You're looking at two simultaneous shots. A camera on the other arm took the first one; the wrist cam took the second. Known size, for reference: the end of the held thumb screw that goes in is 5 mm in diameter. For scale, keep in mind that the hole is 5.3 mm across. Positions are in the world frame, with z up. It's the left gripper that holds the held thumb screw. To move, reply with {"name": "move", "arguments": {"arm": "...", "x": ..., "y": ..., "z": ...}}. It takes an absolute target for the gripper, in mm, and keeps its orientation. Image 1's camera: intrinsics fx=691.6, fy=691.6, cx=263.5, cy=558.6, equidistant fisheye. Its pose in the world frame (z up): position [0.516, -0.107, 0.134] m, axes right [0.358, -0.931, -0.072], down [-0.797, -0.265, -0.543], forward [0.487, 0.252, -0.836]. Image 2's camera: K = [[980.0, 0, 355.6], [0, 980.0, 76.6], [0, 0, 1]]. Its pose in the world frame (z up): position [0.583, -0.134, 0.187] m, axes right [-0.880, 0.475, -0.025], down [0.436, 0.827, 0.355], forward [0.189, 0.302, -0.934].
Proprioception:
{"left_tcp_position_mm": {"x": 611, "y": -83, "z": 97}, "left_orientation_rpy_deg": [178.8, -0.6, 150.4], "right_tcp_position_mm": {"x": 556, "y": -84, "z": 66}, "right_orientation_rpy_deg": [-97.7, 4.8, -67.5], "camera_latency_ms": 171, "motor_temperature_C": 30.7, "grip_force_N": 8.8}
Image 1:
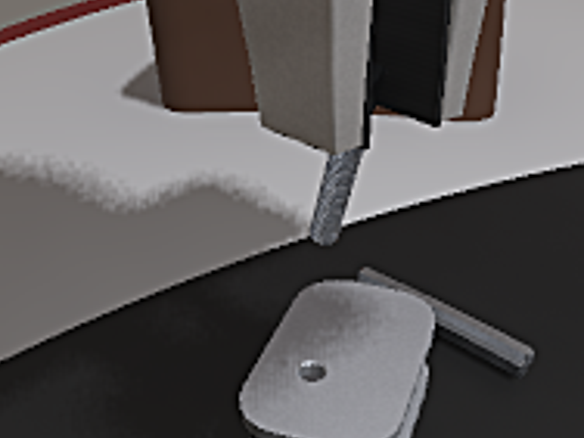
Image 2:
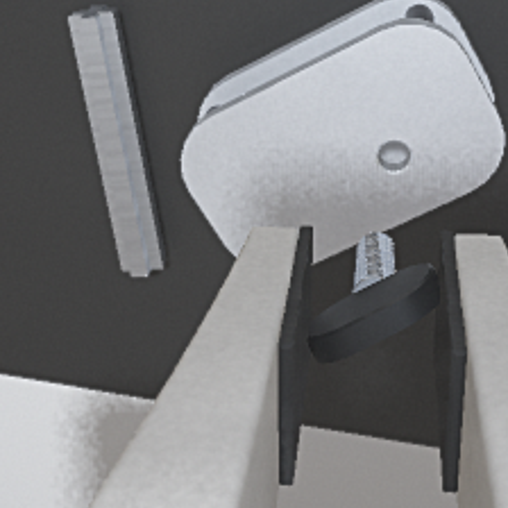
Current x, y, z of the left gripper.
{"x": 611, "y": -83, "z": 97}
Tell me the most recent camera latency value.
171 ms
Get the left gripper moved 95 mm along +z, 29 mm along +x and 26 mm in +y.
{"name": "move", "arguments": {"arm": "left", "x": 640, "y": -57, "z": 192}}
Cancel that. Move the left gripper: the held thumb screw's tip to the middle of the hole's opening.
{"name": "move", "arguments": {"arm": "left", "x": 609, "y": -81, "z": 67}}
